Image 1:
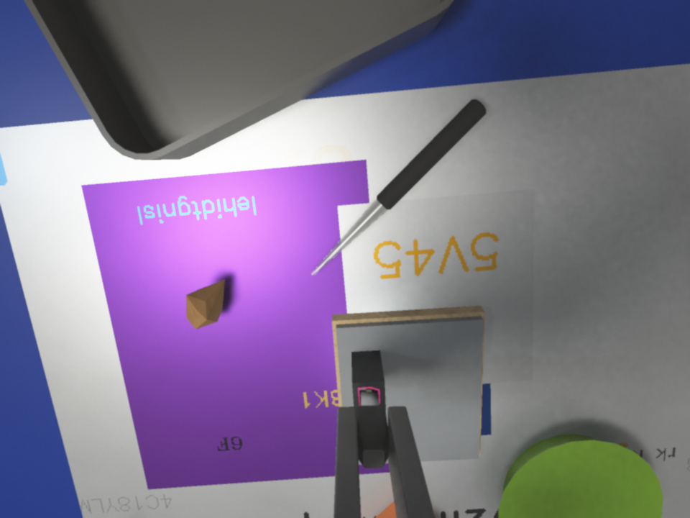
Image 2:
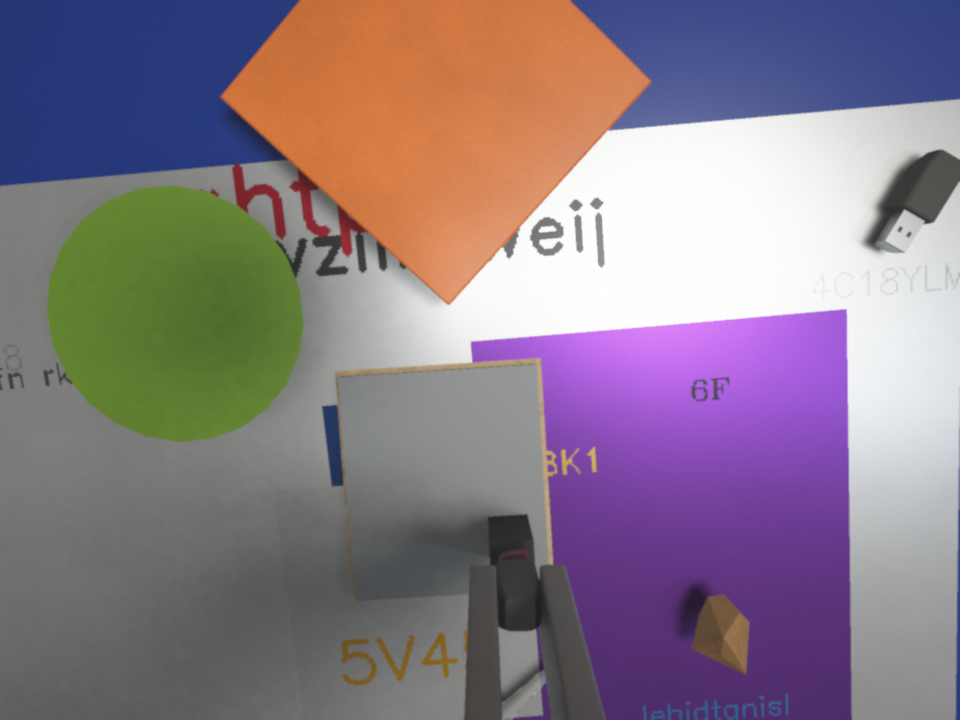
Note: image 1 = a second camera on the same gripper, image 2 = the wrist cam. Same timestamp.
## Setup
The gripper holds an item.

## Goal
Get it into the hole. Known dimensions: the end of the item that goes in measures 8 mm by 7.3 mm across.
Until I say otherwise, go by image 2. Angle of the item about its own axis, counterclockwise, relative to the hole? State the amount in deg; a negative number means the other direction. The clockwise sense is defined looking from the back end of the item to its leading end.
-3
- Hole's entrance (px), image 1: [369, 397]
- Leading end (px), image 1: [369, 399]
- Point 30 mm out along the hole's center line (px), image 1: [373, 446]
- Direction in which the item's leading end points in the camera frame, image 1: [0.01, -0.32, 0.95]
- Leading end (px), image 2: [513, 566]
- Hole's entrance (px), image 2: [512, 564]
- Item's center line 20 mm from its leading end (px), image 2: [517, 593]
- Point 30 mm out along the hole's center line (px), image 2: [518, 609]
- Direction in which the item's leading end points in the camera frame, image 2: [0.00, -0.02, 1.00]
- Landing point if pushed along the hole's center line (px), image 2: [512, 564]
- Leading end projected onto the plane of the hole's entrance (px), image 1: [369, 397]
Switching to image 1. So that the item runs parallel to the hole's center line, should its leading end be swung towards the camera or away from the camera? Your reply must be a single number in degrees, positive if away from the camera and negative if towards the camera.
1
